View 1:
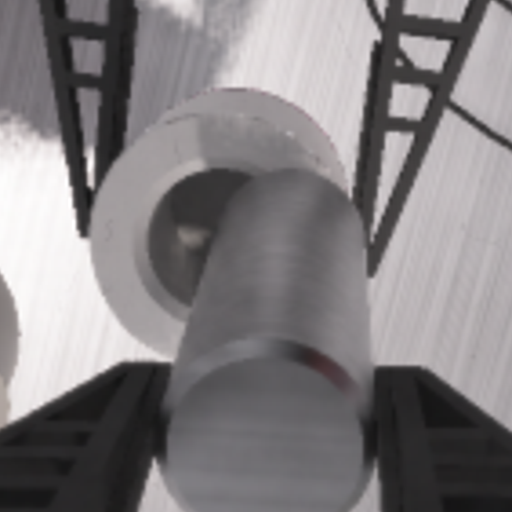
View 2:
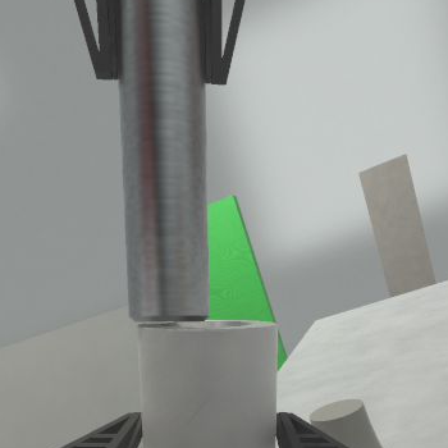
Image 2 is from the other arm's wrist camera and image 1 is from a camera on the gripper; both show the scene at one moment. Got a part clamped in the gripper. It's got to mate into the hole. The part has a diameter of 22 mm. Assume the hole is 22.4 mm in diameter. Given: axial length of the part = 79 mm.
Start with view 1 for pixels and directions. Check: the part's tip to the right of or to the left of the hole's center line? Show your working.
Tip at (291, 240), hole at (220, 245)
Gap along the axis ≈ 0.8 mm
Pushed straight in, it lands at (291, 239)
Its miss has a component of 71.1 px right
Scale that way ≈ 6.71 px/mm
Offset = 71.1 / 6.71 = 10.6 mm
Final answer: right
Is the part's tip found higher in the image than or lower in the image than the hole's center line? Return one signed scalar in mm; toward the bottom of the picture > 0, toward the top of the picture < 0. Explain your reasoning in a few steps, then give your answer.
Tip at (291, 240), hole at (220, 245)
Gap along the axis ≈ 0.8 mm
Pushed straight in, it lands at (291, 239)
Its miss has a component of 6.3 px toward the top of the picture
Scale that way ≈ 6.66 px/mm
Offset = 6.3 / 6.66 = 0.9 mm
Final answer: -0.9
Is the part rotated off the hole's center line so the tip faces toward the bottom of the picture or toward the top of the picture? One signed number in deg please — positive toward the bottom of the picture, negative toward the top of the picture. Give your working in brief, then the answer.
Tip at (291, 240)
50 mm back along its center line: (277, 350)
If it were straight, that would be at (280, 321)
The difference has a component of 29.5 px toward the bottom of the picture
At about 8.42 px/mm, that's 29.5 / 8.42 = 3.5 mm
Its rear end leans asin(3.5 / 50) = 4° that way, so its tip points toward the top of the picture
Final answer: -4
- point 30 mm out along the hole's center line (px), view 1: (203, 290)
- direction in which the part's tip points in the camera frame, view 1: [0.00, -0.34, 0.94]
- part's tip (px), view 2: (169, 321)
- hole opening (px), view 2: (207, 323)
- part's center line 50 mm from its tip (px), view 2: (163, 124)
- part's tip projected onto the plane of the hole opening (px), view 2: (169, 324)
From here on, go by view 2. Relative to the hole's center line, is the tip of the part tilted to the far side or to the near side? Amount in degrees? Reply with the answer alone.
near side, 4 deg
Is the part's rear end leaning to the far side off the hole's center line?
yes
